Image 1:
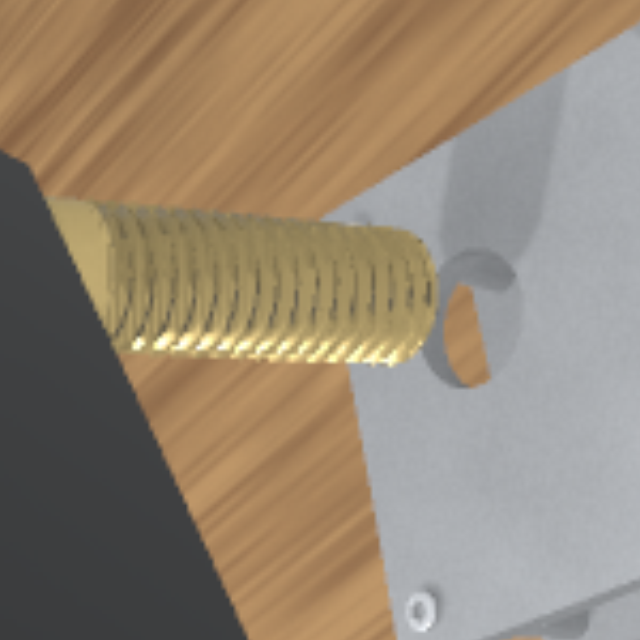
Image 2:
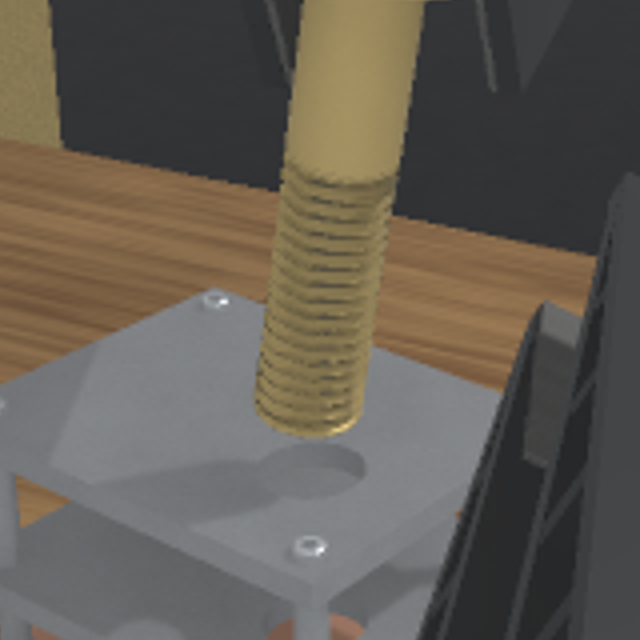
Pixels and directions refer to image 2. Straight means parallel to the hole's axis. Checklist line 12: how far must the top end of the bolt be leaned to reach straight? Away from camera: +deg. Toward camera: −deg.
4.8°
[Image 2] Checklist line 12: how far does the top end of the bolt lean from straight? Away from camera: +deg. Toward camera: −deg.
-4.8°
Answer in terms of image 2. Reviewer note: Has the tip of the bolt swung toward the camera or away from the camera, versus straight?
The tip has swung 4.8° away from the camera.
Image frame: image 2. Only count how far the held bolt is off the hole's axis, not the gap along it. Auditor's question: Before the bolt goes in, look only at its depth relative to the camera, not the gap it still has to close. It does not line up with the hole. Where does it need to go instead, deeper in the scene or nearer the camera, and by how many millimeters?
Deeper in the scene, 1.5 mm
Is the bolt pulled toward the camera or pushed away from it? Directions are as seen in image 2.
pulled
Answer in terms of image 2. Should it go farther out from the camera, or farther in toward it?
Farther out from the camera, 1.5 mm.
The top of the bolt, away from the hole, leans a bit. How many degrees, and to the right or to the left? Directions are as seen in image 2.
8.0° to the right
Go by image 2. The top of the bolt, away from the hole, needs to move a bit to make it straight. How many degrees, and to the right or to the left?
8.0° to the left
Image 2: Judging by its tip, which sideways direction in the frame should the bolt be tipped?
Right
